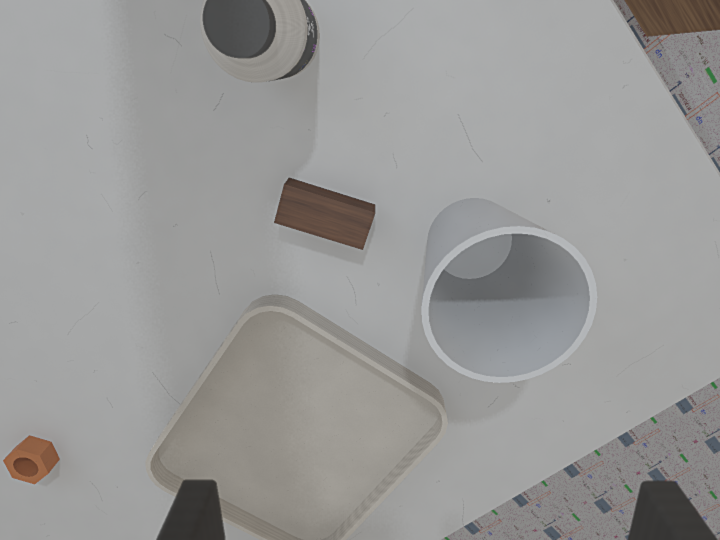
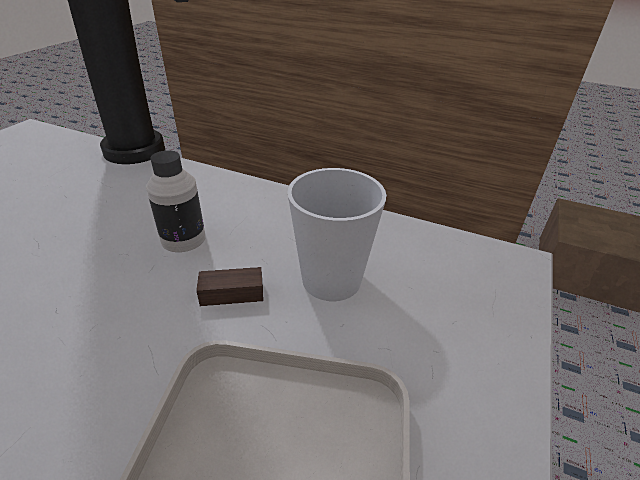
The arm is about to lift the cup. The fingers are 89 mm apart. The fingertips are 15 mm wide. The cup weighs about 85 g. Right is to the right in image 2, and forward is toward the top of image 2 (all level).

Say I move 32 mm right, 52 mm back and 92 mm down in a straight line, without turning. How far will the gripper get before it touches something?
All the way
